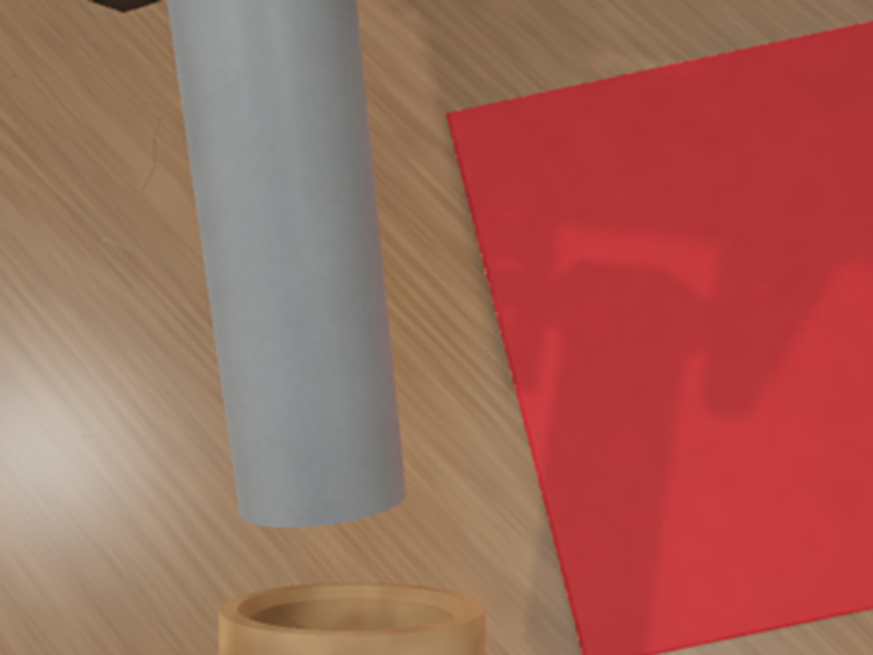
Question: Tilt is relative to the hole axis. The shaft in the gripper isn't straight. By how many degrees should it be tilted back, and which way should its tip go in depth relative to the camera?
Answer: 11°, tip toward the camera
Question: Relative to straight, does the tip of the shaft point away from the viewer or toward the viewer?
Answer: away
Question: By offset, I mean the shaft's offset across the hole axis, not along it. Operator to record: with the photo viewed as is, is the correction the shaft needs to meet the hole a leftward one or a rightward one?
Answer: Rightward
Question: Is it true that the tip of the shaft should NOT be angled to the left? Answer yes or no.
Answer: no
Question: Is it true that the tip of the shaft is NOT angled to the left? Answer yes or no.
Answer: yes
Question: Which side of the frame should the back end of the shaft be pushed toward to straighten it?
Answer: Right
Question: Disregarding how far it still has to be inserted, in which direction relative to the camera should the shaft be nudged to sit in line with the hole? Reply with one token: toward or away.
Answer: toward
